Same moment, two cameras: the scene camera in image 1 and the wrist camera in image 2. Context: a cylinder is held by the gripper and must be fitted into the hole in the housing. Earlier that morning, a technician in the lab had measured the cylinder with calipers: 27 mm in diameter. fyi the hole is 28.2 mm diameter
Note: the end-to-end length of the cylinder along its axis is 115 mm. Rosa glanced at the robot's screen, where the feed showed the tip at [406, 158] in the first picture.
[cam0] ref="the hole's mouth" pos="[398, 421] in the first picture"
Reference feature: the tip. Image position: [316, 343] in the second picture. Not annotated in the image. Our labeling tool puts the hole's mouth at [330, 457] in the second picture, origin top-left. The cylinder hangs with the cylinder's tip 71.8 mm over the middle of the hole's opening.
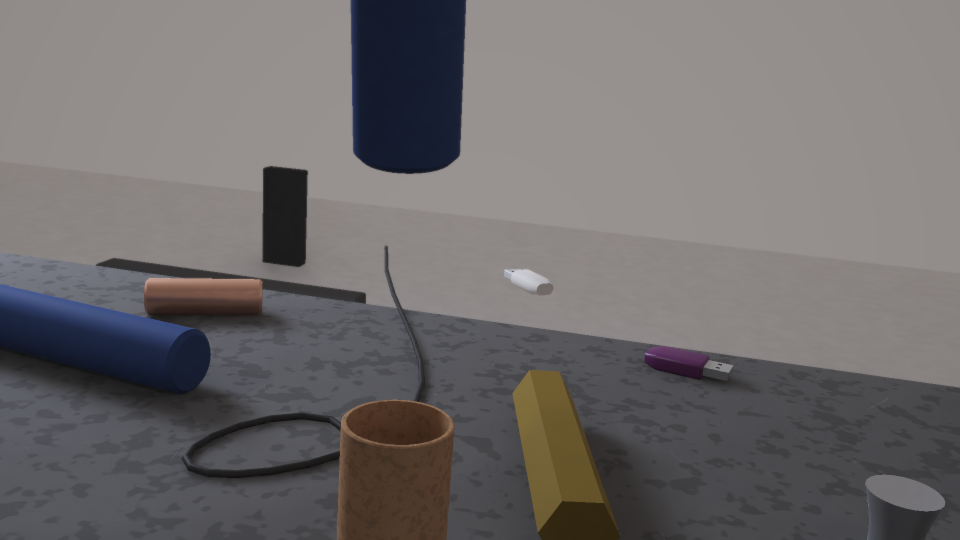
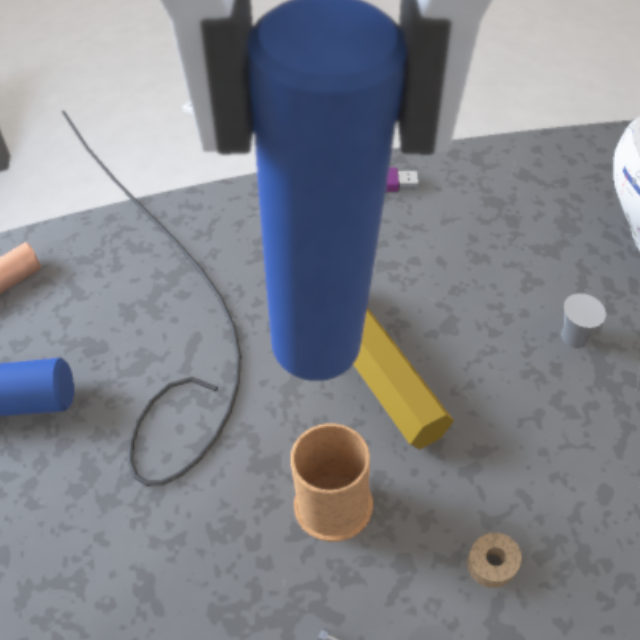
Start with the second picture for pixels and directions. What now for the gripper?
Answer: Swing the cylinder's upper end 3 degrees left and 11 degrees away from the camera, pivoting on its tip. Shift the cylinder 1.8 mm right and 0.6 mm toward the camera. Then slide it straight in.
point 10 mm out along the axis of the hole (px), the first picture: [400, 387]
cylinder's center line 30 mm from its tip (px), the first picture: [408, 38]
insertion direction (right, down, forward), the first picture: [-0.07, 0.97, 0.25]
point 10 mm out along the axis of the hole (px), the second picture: [329, 444]
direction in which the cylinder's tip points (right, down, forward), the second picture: [-0.03, 0.41, 0.91]
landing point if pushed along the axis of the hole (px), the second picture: [325, 456]
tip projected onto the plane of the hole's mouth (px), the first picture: [393, 419]

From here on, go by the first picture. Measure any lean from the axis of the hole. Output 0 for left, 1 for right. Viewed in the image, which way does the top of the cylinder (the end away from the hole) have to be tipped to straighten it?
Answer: 1

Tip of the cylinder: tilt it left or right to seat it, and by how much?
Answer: Left by 2°
